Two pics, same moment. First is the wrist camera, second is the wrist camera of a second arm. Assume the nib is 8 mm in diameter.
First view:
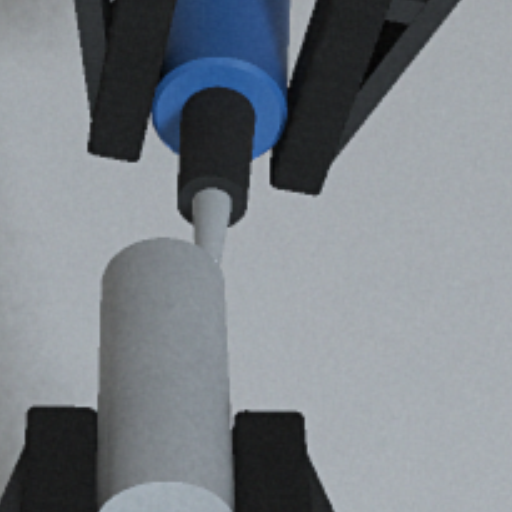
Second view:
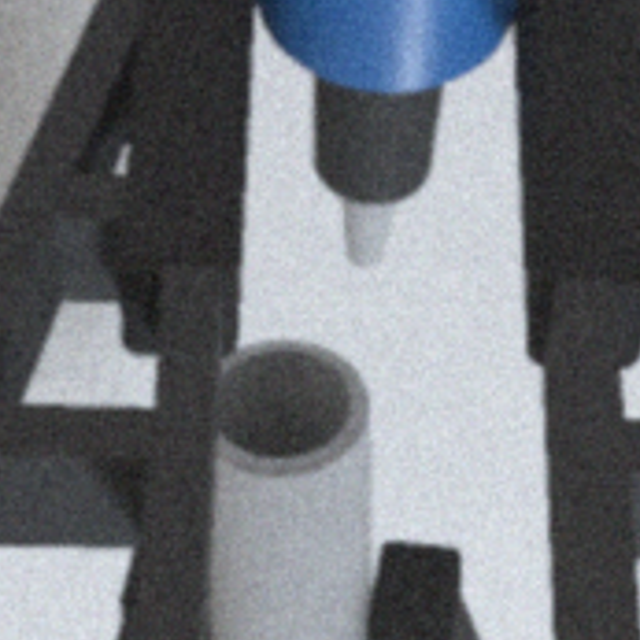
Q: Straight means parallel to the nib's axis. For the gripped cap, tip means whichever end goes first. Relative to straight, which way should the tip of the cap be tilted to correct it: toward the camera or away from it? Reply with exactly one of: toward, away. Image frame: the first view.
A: toward
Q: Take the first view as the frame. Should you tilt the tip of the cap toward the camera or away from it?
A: toward
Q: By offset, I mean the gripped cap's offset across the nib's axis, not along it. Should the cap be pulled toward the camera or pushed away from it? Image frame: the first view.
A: pushed
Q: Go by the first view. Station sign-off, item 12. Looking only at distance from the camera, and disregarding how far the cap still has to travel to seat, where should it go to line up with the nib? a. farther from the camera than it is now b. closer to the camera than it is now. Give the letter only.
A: a
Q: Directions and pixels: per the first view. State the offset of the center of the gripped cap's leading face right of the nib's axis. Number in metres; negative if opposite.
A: -0.0041
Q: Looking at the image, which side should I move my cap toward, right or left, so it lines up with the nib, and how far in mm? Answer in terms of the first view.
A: Right, 4.1 mm
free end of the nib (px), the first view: (207, 265)
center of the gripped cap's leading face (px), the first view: (162, 284)
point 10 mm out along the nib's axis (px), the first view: (202, 340)
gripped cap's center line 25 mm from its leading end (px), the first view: (164, 483)
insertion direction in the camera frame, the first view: [0.08, -0.81, 0.58]
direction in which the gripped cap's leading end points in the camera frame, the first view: [0.00, -0.76, 0.65]
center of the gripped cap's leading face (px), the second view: (281, 403)
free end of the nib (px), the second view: (365, 252)
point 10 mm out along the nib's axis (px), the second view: (357, 347)
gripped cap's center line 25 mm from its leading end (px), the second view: (292, 632)
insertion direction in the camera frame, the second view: [0.07, -0.68, -0.73]
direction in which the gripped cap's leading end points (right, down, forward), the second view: [0.01, -0.75, -0.66]
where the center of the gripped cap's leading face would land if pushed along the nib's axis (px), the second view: (285, 318)
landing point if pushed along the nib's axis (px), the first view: (169, 217)
